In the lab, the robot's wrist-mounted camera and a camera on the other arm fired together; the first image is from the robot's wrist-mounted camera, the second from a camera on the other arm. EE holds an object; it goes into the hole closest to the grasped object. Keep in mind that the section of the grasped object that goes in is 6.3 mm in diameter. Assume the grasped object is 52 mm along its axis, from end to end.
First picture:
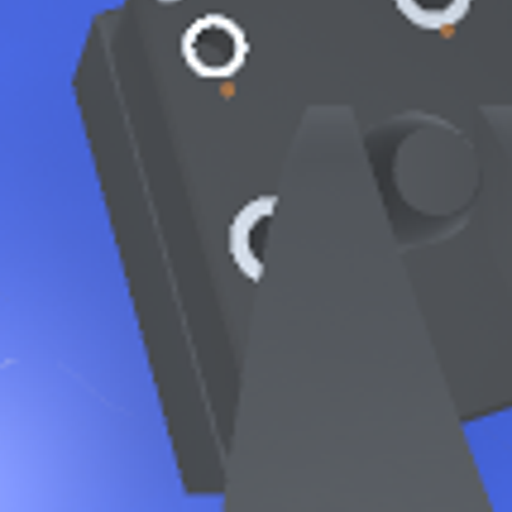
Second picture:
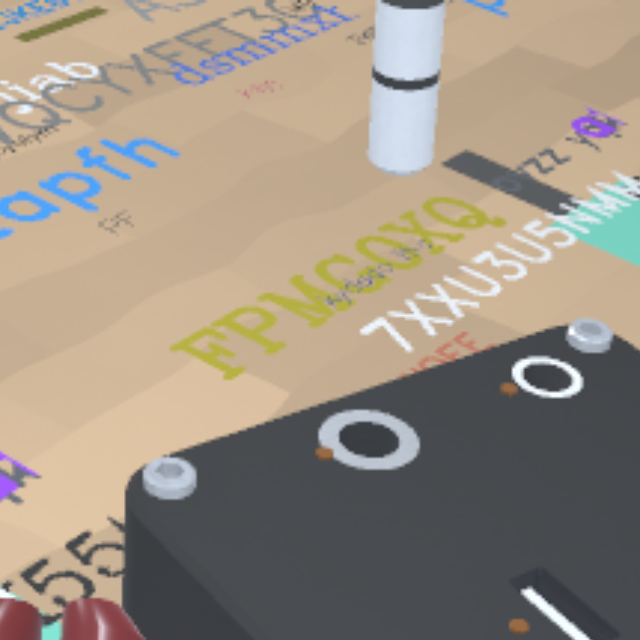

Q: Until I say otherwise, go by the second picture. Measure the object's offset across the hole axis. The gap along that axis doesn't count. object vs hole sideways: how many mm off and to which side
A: 1.1 mm, left
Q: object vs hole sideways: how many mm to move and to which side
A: 1.1 mm, right
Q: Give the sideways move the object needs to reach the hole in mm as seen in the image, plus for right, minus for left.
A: +1.1 mm
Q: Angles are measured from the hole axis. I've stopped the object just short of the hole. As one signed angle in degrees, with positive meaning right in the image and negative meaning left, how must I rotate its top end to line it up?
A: 4°
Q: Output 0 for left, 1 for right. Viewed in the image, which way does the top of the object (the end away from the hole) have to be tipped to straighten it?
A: 1
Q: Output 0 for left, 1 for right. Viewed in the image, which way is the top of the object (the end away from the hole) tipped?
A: 0
